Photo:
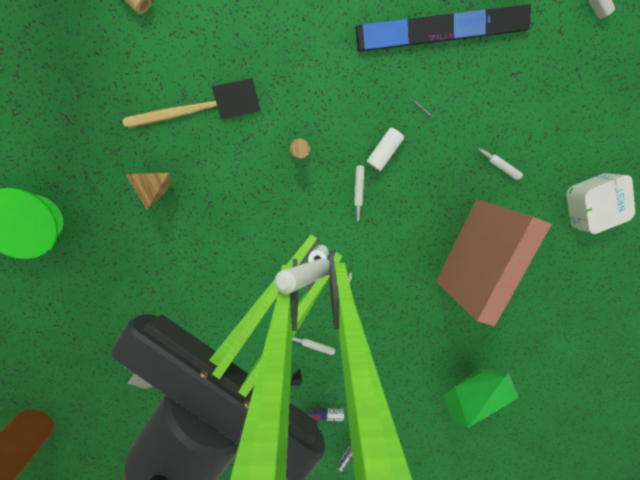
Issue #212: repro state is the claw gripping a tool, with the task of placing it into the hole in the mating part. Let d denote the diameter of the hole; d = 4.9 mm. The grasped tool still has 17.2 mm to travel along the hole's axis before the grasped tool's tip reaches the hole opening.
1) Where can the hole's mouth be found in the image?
(317, 259)
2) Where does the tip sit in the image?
(336, 262)
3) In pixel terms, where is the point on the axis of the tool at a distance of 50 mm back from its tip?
(296, 277)
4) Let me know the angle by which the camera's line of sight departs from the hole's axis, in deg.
13°
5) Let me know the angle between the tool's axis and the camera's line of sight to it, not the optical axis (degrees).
20°
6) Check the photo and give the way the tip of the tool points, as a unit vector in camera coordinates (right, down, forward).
[0.37, -0.06, 0.93]
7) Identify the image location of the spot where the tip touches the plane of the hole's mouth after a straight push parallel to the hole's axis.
(338, 256)
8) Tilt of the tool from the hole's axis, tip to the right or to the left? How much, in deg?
right, 16°
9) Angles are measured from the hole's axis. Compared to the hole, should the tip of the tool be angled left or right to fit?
Left.
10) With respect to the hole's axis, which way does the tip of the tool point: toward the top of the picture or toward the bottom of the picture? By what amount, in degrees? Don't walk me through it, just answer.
down, 4°
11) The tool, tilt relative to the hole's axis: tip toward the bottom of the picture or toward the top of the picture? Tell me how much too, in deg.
down, 4°
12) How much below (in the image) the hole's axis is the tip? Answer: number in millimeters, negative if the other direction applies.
-2
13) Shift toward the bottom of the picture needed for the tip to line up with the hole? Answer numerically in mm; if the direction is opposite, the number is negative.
+2
